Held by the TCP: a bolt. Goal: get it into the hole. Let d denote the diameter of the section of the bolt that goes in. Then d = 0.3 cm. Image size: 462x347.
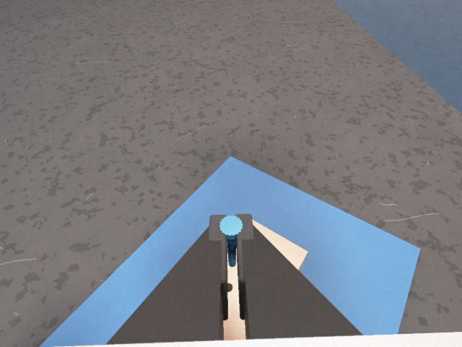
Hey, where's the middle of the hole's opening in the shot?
[228, 287]

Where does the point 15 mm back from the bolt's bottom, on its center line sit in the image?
[231, 244]

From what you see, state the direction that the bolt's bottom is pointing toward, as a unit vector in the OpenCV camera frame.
[0.02, 0.67, 0.74]

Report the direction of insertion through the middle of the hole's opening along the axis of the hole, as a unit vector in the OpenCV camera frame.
[0.01, 0.67, 0.74]

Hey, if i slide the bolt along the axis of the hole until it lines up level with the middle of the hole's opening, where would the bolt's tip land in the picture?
[232, 290]

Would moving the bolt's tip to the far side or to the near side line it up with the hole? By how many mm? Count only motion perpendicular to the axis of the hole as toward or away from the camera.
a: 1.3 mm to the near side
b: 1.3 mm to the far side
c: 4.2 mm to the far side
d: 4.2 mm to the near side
b

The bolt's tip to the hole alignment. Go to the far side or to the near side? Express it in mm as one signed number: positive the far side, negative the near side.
1.3
